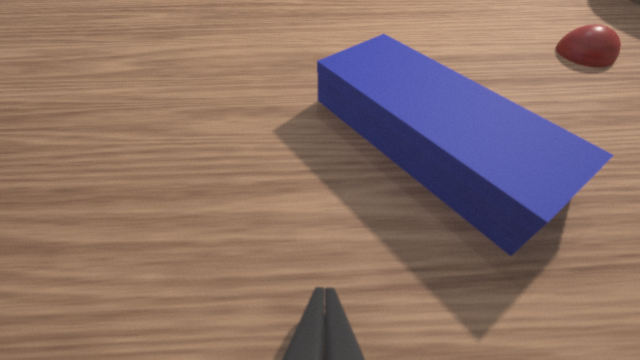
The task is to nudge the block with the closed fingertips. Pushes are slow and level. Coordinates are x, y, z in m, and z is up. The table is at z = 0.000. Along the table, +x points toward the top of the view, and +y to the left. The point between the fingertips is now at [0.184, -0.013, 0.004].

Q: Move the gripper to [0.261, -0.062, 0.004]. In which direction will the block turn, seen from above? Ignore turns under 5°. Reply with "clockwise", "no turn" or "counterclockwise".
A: no turn

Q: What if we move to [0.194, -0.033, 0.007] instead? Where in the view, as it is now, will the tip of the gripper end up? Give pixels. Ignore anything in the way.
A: [379, 266]

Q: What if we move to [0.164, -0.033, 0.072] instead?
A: [472, 282]
